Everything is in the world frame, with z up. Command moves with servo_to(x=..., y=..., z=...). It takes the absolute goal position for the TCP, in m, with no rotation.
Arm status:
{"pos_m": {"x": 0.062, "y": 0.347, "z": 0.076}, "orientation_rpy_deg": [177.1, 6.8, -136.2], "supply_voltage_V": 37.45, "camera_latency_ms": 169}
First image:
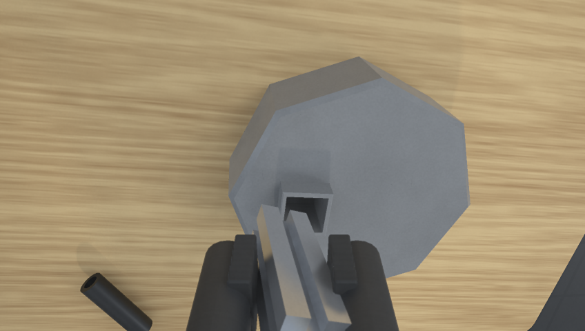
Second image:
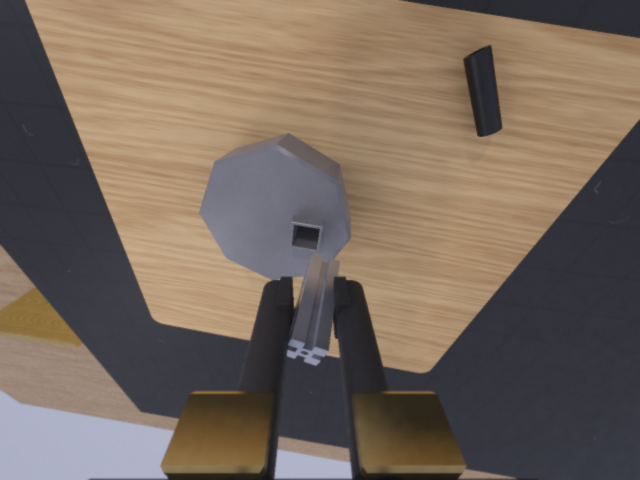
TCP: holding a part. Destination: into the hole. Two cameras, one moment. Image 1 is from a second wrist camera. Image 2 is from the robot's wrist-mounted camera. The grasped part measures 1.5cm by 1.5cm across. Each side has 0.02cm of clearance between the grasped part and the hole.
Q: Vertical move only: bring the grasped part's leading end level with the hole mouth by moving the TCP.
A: servo_to(x=0.062, y=0.347, z=0.060)

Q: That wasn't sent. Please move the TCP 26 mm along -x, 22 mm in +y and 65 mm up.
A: servo_to(x=0.036, y=0.369, z=0.141)
